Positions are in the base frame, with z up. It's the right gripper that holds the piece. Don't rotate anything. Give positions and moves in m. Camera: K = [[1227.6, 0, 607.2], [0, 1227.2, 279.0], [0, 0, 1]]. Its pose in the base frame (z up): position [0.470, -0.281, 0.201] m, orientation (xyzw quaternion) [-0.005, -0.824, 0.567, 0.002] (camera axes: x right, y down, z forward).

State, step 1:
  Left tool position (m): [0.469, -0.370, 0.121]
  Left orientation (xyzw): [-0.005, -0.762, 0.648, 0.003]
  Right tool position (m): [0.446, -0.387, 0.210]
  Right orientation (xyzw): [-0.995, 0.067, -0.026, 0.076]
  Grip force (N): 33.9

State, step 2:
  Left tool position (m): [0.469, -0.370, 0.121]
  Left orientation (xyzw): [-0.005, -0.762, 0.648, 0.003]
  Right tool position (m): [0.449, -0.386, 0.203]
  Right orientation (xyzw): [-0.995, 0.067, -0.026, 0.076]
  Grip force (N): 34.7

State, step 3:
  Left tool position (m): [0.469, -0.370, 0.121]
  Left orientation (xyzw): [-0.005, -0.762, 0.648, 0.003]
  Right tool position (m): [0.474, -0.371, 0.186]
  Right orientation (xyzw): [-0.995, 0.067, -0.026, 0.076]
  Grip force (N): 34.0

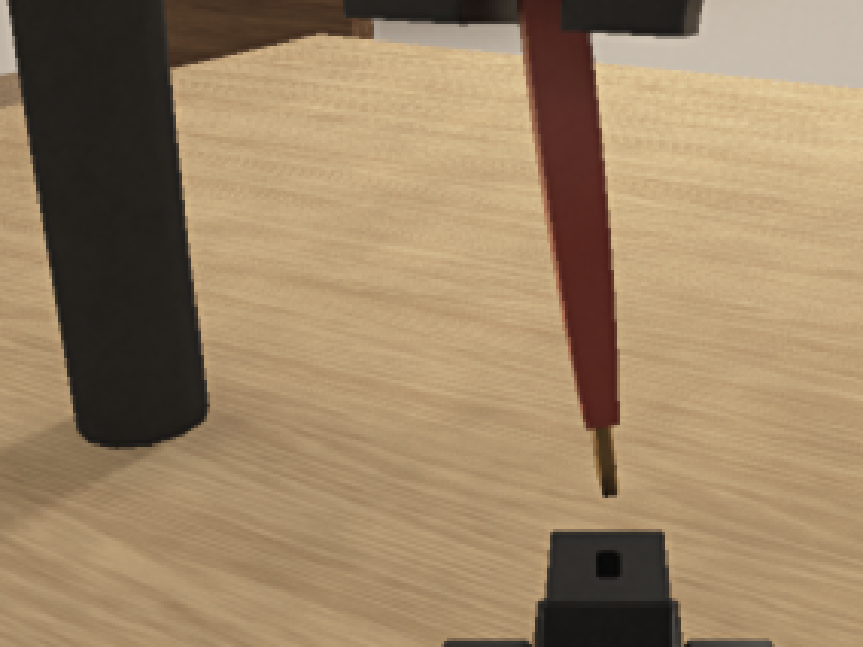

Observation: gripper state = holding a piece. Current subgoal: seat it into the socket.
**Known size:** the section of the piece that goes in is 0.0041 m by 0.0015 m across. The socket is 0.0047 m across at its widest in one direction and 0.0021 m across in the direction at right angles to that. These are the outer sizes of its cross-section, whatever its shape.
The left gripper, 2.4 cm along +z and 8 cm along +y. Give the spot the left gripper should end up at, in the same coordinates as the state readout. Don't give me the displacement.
[0.469, -0.290, 0.145]

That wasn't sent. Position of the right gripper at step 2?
[0.449, -0.386, 0.203]

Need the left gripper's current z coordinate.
0.121
